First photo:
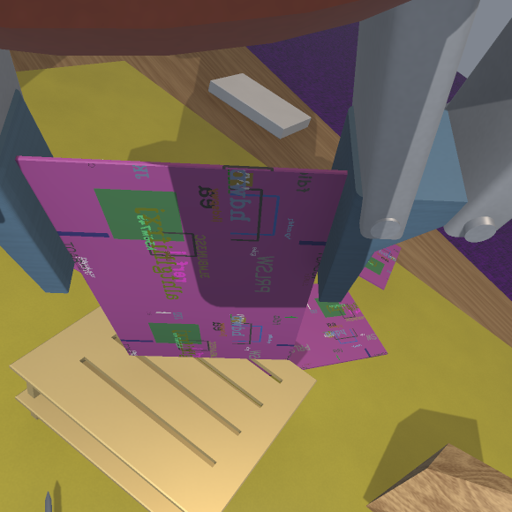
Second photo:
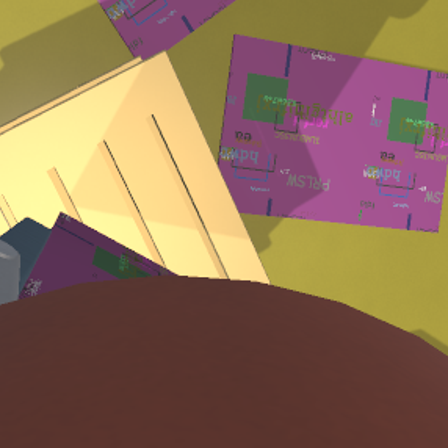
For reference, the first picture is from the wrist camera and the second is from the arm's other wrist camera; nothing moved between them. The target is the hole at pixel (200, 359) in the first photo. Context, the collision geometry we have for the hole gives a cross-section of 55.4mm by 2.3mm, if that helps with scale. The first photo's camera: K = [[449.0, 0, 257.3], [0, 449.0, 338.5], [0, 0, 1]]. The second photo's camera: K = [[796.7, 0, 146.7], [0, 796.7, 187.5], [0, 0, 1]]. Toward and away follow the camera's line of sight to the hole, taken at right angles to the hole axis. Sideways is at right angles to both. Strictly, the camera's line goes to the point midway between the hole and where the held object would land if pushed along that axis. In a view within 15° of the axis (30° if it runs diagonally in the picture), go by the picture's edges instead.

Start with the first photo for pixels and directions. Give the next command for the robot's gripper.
Tilt the grasped item's tail end 10.5 degrees right and 18.8 degrees away from the camera, pivoting on its leading end. Turn it 35.3 degrees clockwise, as seen from its tail end. Move the grasped item 2.9 mm left and 4.3 mm away from the camera. Then slide it straight in.
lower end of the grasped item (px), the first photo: (210, 356)
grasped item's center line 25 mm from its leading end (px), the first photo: (205, 324)
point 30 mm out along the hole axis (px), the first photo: (220, 304)
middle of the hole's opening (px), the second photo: (148, 239)
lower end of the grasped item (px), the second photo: (158, 265)
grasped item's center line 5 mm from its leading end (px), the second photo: (158, 271)
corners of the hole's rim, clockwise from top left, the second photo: (97, 144), (105, 140), (196, 328), (189, 333)
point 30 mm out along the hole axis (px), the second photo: (195, 259)
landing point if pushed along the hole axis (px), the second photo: (145, 259)
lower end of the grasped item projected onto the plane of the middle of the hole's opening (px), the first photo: (204, 371)
